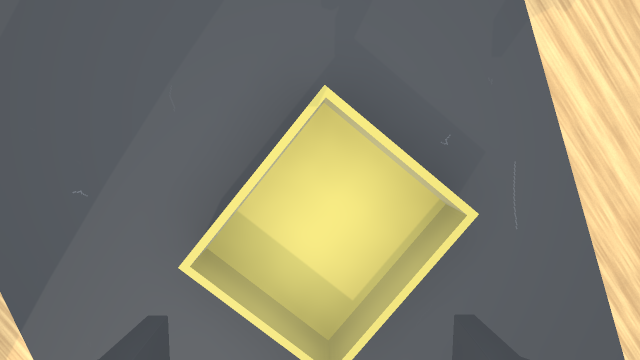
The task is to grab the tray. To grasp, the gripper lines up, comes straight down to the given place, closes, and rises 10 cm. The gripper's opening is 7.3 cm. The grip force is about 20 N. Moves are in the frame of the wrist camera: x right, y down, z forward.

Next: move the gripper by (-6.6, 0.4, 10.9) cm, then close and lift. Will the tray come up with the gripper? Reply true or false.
true

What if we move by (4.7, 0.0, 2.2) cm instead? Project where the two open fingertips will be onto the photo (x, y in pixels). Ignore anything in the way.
(345, 317) and (575, 316)

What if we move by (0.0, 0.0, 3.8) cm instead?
(211, 301) and (416, 301)

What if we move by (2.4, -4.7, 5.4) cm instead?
(283, 170) and (465, 171)

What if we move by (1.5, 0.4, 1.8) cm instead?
(241, 335) and (481, 334)
